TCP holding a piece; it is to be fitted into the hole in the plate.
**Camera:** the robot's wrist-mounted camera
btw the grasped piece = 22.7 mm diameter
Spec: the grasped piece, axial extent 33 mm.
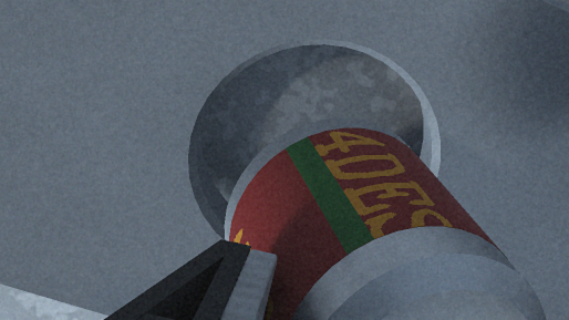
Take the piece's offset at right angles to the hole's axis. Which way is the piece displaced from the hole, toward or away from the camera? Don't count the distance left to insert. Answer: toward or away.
toward
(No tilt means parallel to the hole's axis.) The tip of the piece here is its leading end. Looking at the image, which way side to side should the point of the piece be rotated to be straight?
Right
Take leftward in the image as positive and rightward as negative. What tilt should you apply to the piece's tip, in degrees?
-13°
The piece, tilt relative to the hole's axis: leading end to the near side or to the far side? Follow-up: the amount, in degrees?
Near side, 3 deg
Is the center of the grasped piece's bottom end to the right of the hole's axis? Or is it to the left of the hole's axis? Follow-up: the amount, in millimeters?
0 mm
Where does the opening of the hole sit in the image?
(317, 159)
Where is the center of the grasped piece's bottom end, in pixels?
(324, 206)
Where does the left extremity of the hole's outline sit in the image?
(197, 175)
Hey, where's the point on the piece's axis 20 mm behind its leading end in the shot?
(383, 305)
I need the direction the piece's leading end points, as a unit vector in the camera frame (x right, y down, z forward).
[-0.39, -0.27, 0.88]
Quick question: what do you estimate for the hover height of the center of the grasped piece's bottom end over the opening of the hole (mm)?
14 mm
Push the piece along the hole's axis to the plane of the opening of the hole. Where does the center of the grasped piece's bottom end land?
(318, 154)
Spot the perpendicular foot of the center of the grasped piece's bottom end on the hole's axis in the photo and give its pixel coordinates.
(323, 211)
